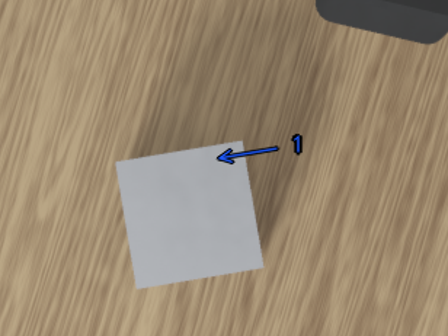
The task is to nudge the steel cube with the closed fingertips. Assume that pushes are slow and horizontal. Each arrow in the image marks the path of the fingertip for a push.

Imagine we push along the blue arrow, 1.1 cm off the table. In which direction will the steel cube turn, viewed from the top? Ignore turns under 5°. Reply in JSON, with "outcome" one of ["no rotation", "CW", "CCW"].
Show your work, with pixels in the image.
The push goes from [276, 148] to [219, 158].
In the image, it goes mostly left.
The center of mass is at [189, 217].
The push's line passes above the center of mass.
Pushing left, above the center of mass, turns it counterclockwise.
Answer: {"outcome": "CCW"}
